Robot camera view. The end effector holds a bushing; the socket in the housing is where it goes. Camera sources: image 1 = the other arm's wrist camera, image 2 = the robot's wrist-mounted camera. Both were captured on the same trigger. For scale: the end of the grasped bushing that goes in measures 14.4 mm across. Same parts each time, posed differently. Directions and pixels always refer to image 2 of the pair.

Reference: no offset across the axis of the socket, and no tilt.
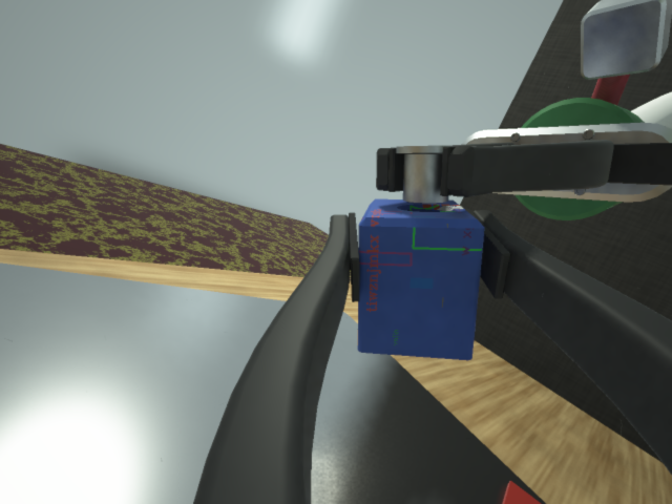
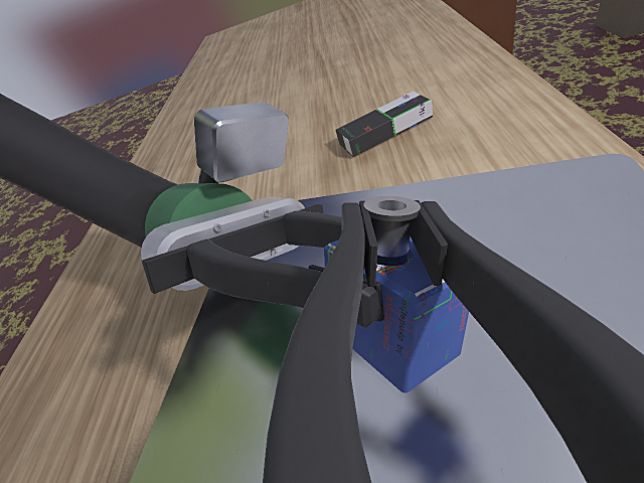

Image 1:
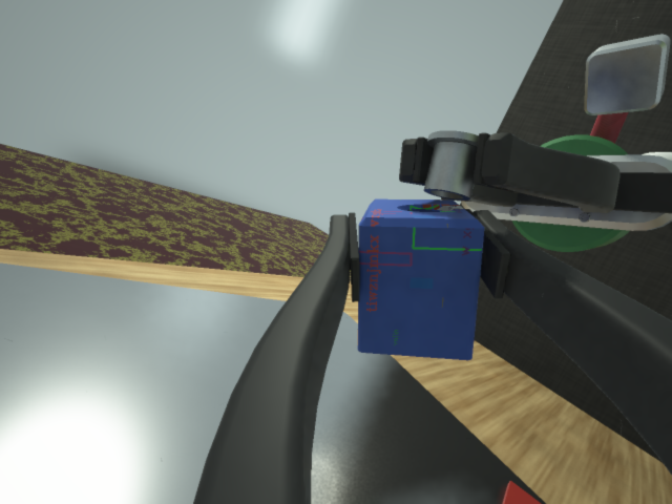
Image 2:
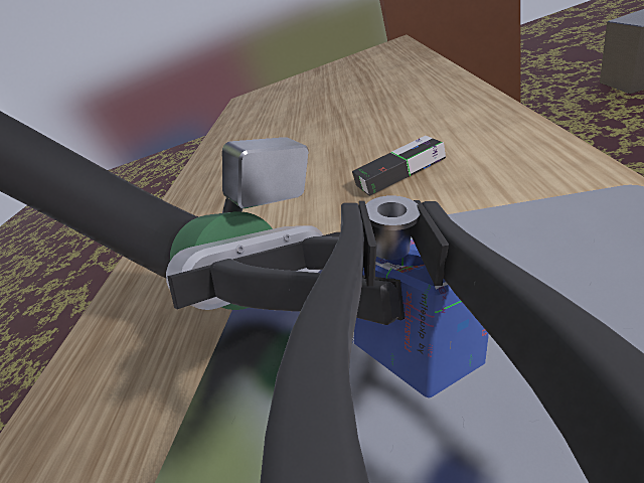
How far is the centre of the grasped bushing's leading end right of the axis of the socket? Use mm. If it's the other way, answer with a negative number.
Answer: -6.2

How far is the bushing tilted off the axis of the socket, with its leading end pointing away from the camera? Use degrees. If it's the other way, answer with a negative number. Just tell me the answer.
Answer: +18

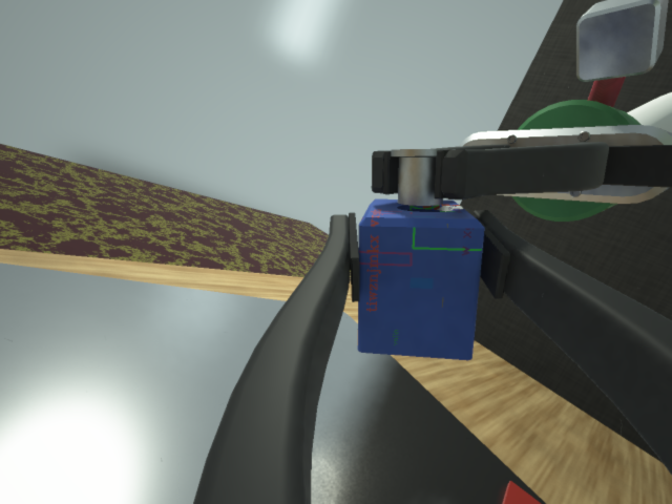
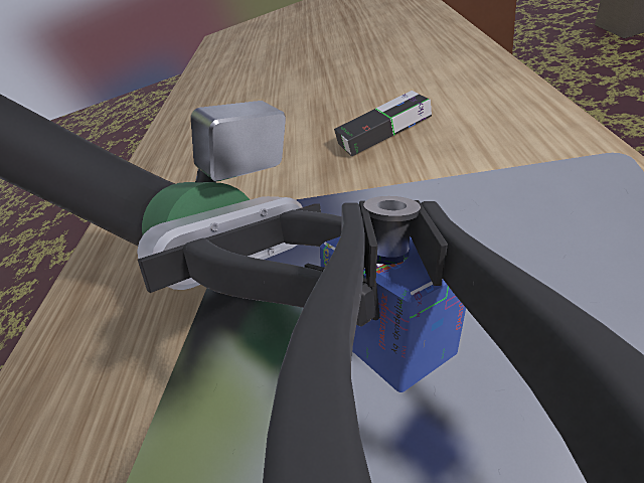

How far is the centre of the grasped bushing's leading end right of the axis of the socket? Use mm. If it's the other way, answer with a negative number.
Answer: +1.5

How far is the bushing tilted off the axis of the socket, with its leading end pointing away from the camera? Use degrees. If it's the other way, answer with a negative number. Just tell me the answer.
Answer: 0

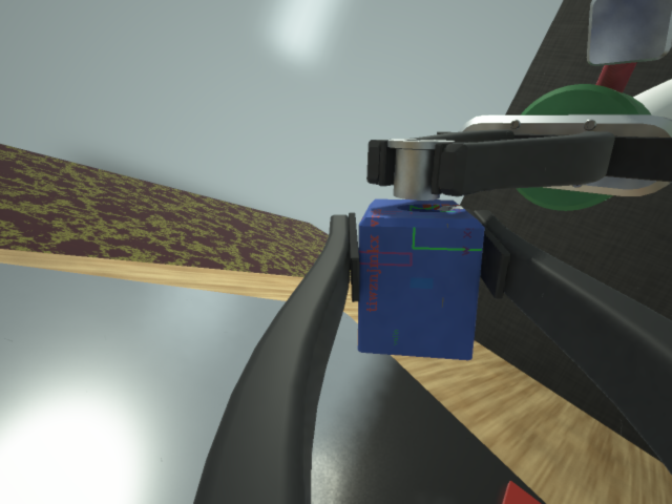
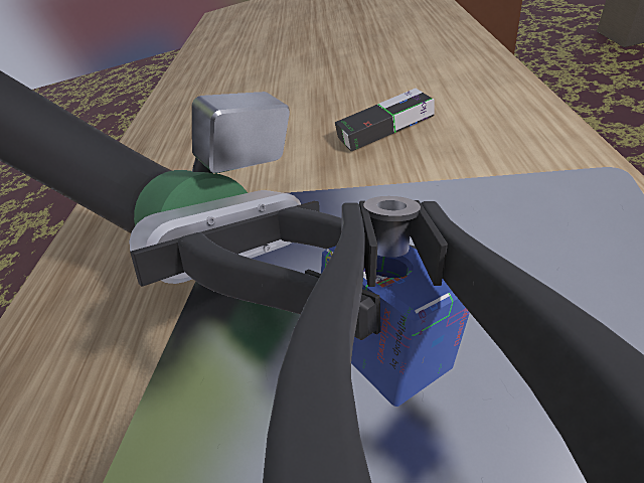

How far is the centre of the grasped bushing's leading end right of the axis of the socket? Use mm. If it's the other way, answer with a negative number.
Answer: -0.6

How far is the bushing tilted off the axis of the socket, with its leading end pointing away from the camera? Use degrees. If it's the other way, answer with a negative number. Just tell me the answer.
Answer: -1

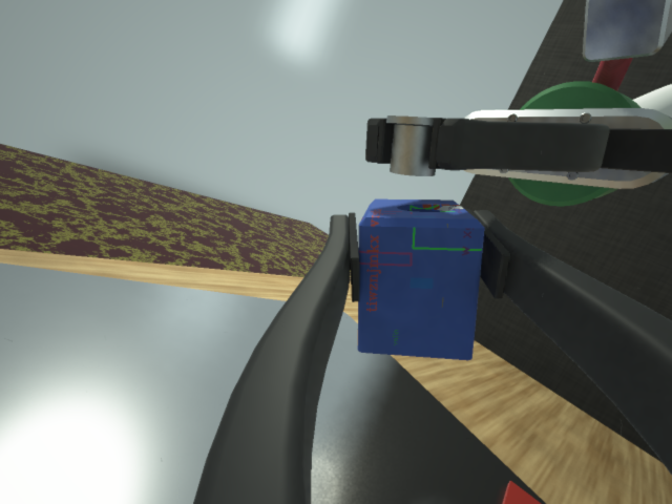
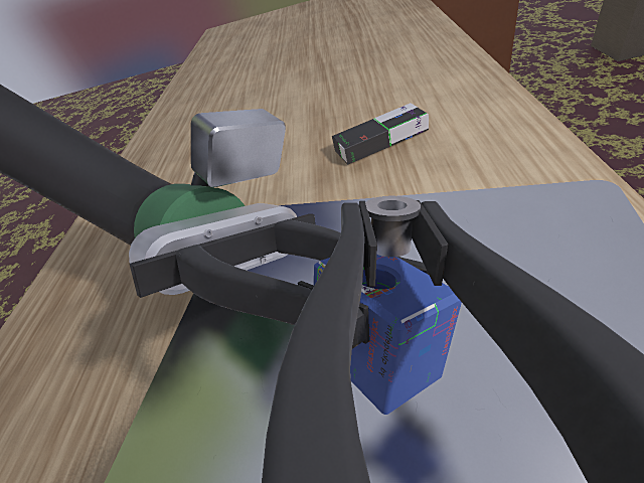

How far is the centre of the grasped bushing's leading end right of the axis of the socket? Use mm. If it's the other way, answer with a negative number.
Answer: +3.5

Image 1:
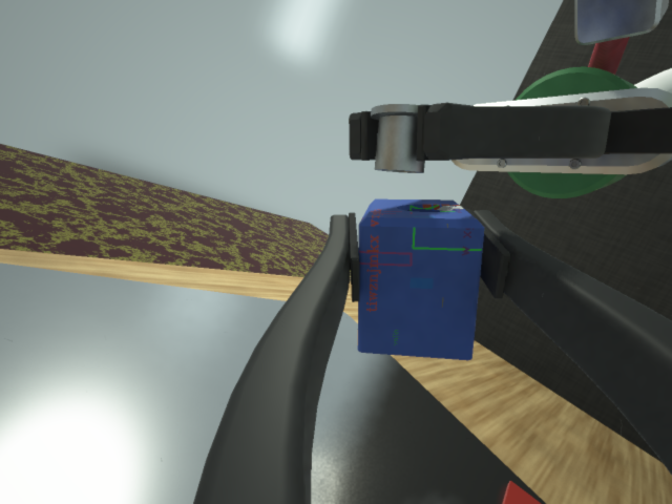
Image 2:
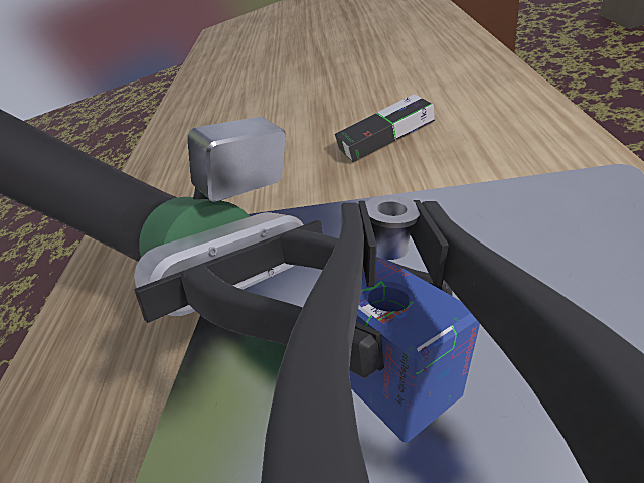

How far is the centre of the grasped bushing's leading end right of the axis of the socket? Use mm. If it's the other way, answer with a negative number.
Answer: -1.5

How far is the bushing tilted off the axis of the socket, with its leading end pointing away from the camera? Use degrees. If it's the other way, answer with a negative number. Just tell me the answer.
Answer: +7
